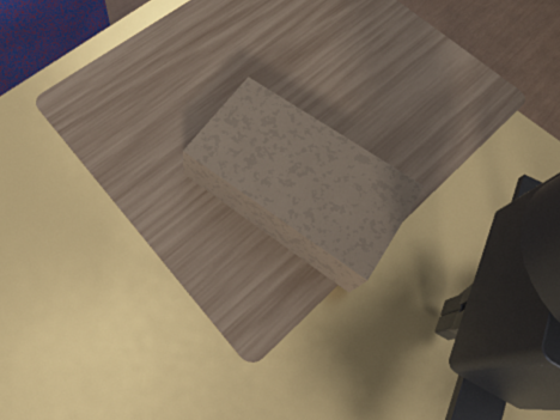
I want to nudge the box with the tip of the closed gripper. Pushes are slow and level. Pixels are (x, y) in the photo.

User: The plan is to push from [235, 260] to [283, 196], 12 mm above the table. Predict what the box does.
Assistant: It slides along with almost no turn.
